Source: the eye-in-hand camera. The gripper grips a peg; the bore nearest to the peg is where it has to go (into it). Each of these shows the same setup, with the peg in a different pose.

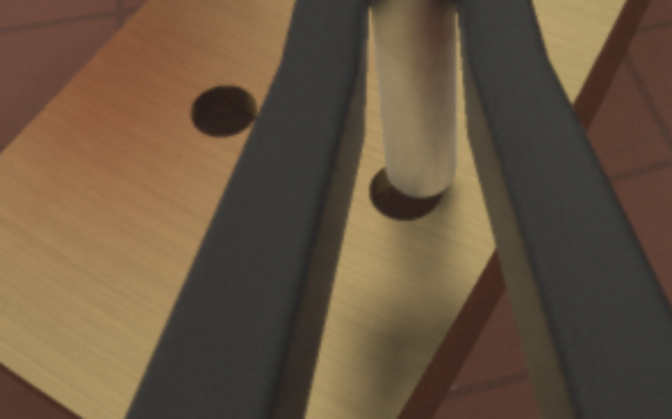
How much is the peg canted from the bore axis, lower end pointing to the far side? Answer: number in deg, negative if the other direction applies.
5
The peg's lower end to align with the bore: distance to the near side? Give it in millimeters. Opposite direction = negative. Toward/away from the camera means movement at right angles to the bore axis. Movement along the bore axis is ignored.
2
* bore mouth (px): (405, 190)
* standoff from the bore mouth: 2 mm

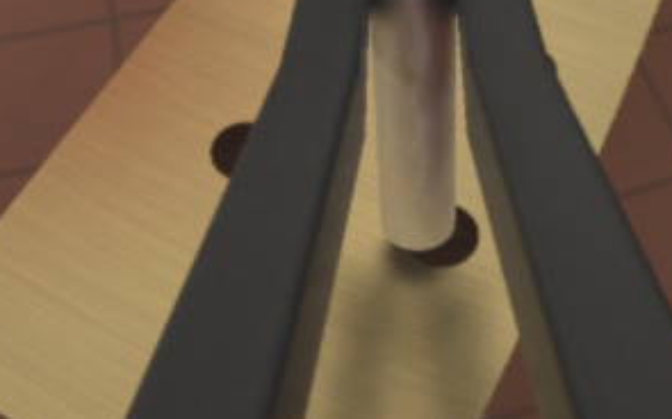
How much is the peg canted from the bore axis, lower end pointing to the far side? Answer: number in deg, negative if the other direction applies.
-13
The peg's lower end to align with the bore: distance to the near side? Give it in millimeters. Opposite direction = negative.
-1
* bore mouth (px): (441, 234)
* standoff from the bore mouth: 4 mm

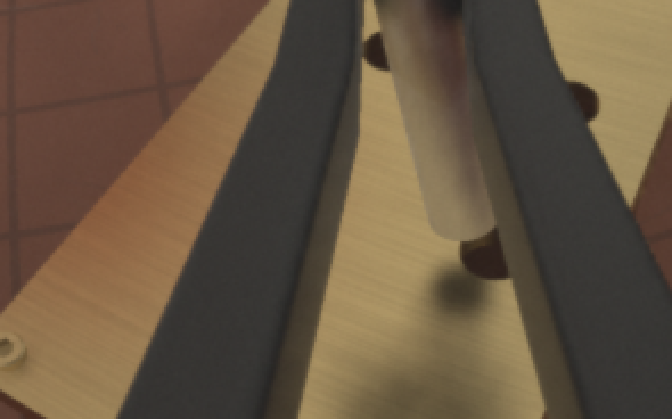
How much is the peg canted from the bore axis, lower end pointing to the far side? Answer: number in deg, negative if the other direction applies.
-3
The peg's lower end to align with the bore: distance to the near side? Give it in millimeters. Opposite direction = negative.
-1
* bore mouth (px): (495, 250)
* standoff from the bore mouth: 10 mm
